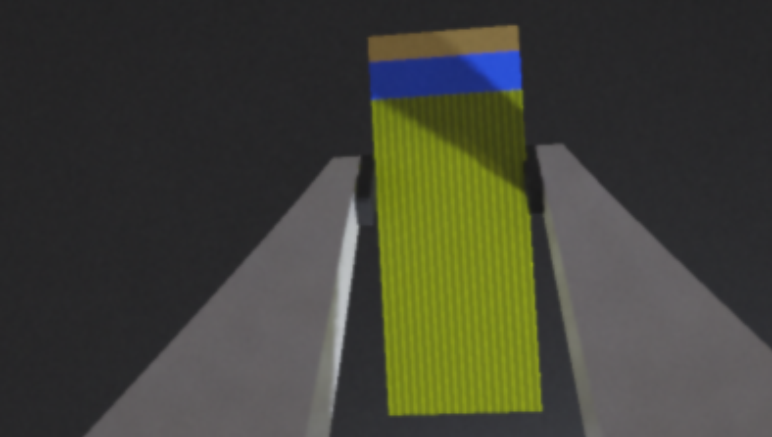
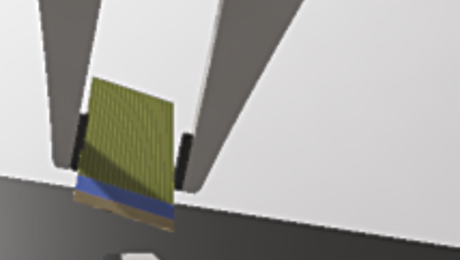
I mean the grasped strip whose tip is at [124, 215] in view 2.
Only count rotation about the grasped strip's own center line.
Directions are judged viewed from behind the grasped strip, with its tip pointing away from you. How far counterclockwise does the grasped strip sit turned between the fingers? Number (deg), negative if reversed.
8
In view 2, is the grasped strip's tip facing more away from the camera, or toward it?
toward
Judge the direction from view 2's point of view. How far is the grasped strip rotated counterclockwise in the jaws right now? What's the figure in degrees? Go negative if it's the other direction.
-8
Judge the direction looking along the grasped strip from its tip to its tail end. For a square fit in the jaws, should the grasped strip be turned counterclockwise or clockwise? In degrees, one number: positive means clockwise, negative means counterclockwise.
-8
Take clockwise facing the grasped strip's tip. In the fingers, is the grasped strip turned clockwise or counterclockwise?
clockwise
